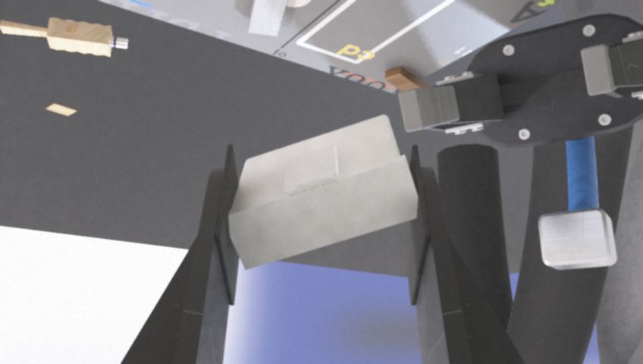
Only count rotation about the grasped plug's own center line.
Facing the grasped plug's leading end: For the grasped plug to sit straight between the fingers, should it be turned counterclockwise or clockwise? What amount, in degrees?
counterclockwise, 19 degrees
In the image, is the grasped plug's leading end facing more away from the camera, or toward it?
away
